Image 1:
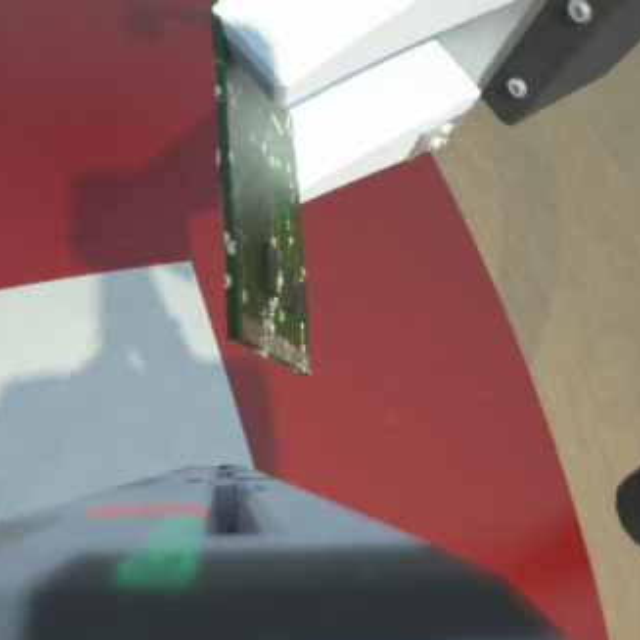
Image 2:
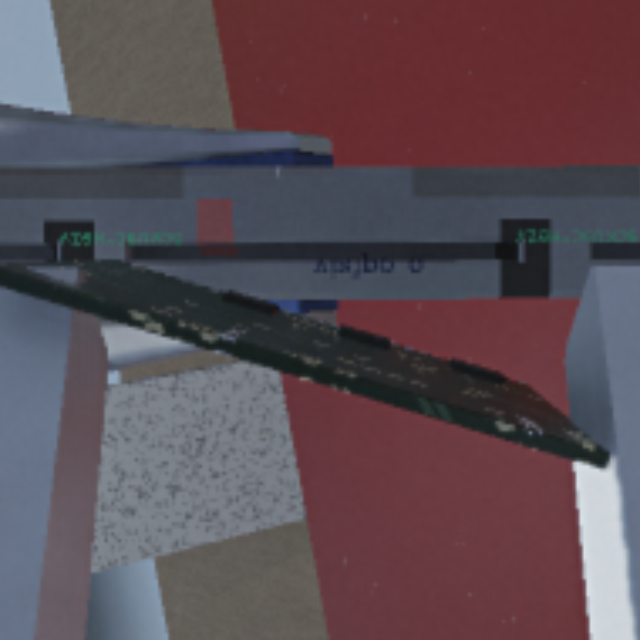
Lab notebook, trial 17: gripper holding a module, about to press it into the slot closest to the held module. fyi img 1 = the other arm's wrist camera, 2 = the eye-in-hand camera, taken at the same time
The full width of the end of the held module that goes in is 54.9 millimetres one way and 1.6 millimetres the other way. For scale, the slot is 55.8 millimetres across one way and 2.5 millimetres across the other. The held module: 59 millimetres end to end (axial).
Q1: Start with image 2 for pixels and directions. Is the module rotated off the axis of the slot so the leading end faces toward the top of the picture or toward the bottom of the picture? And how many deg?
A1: 0°
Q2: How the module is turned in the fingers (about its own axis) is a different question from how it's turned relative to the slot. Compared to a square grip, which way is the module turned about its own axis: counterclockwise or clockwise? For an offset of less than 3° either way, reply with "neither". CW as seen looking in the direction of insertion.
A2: clockwise
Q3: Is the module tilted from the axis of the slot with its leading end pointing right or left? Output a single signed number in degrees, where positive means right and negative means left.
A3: +1
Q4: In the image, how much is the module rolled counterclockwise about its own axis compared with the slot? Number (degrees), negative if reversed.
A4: -17
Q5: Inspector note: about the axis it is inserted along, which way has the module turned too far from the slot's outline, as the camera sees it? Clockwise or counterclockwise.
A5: clockwise
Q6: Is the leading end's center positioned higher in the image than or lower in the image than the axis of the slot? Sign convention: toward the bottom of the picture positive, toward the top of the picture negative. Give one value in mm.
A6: +9.7
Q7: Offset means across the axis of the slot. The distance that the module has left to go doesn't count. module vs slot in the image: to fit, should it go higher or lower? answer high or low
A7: high
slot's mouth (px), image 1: [224, 472]
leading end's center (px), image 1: [278, 361]
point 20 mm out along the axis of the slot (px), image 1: [220, 355]
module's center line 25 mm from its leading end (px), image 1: [271, 221]
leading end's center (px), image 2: [321, 327]
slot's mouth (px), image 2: [324, 251]
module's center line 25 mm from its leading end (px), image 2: [313, 340]
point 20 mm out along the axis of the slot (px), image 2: [323, 251]
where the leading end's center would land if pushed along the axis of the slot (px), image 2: [322, 319]
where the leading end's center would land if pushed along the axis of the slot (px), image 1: [281, 470]
